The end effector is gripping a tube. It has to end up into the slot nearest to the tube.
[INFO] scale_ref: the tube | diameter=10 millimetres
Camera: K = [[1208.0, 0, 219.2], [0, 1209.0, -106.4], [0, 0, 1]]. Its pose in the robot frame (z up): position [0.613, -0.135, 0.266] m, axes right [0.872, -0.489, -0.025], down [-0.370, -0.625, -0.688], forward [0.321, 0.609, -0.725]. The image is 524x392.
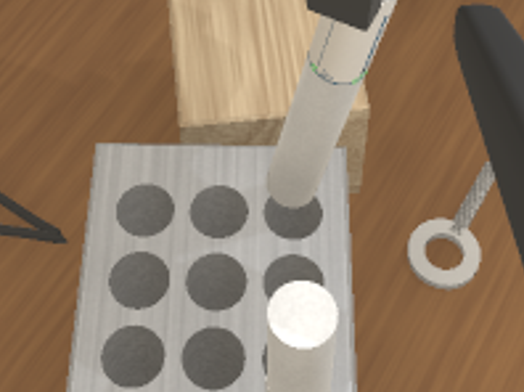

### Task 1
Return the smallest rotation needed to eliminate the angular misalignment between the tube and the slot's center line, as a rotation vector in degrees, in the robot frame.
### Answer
[-8, -6, 0]

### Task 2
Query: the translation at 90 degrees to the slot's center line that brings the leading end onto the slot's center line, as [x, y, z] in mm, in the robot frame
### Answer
[-0.2, -1.6, 0.0]

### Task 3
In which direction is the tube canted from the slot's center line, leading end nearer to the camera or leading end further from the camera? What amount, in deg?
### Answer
3° further

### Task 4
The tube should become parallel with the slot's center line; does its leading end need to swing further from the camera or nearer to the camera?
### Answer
Nearer

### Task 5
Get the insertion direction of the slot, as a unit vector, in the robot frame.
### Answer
[0.00, 0.00, -1.00]

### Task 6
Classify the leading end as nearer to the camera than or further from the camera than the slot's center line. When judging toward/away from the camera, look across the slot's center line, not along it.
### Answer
Further

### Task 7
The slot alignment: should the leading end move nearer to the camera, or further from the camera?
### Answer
Nearer

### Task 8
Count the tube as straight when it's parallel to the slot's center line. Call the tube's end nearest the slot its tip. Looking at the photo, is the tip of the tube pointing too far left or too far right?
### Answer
It's pointing too far left.
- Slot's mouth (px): [293, 212]
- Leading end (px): [290, 185]
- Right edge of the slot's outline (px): [322, 214]
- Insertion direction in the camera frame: [0.02, 0.69, 0.73]
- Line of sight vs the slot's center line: 29°
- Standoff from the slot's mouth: 7.7 mm
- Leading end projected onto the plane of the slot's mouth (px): [289, 205]
